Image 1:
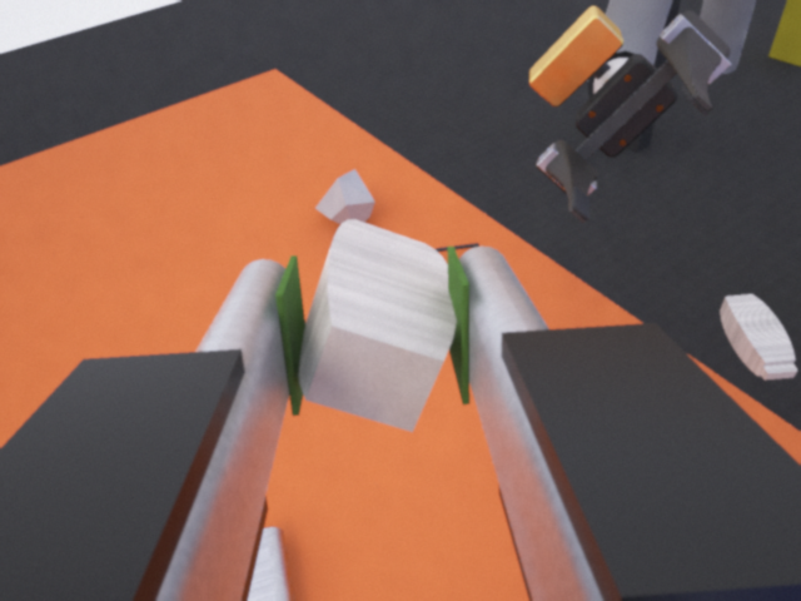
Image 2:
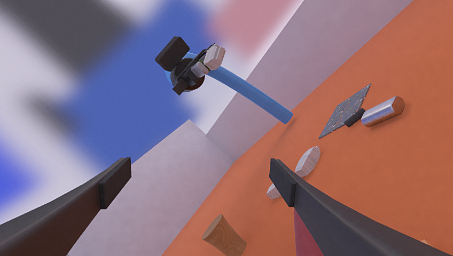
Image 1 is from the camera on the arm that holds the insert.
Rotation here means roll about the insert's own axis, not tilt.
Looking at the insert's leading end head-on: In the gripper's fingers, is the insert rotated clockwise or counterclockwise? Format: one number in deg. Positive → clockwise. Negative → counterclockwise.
-23
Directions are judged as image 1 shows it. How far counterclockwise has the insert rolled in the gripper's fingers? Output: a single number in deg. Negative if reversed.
-23
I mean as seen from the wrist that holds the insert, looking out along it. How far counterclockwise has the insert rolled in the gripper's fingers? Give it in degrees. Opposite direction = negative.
-23
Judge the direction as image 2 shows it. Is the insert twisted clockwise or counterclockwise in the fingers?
Counterclockwise
